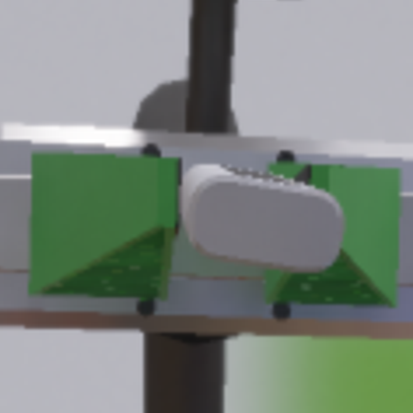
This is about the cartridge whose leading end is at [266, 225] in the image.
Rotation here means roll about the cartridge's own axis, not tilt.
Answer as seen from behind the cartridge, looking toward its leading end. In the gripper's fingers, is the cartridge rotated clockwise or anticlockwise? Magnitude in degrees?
Anticlockwise, 6.6°
